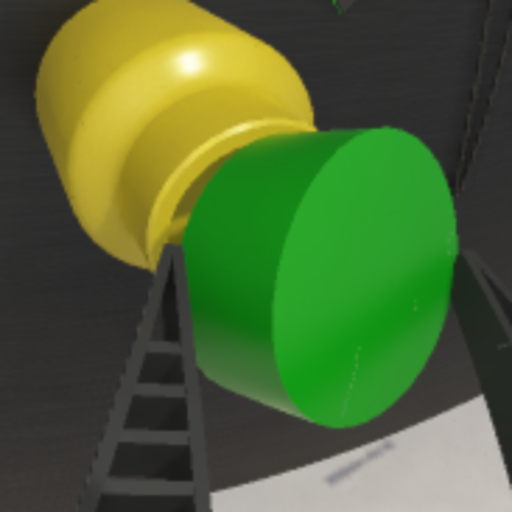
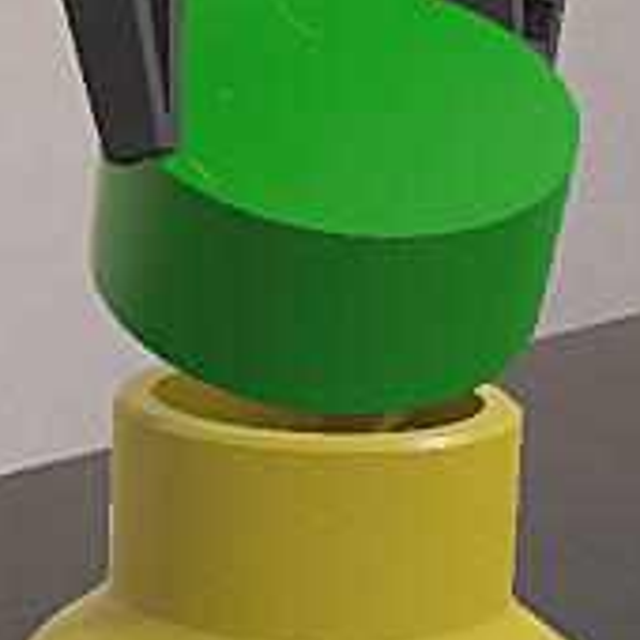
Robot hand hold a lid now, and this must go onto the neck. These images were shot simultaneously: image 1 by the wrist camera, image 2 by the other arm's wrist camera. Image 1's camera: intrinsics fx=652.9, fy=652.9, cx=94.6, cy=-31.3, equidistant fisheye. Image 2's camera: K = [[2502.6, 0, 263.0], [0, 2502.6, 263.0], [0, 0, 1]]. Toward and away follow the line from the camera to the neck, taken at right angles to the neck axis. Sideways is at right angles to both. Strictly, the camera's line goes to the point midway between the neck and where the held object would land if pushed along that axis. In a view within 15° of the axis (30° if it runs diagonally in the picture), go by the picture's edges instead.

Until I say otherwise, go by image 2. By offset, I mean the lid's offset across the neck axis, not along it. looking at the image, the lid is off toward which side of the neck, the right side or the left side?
the left side

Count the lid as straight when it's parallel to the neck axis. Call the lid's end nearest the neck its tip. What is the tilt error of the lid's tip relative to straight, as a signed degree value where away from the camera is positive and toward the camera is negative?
+27°

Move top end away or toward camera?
away

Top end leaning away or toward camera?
toward

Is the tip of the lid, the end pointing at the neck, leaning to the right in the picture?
No

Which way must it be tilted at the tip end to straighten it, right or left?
right

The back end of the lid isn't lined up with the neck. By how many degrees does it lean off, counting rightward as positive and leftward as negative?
+6°

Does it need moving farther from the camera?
No.

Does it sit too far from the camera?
Yes.

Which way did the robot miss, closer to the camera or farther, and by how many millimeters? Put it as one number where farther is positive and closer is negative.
+1.2 mm
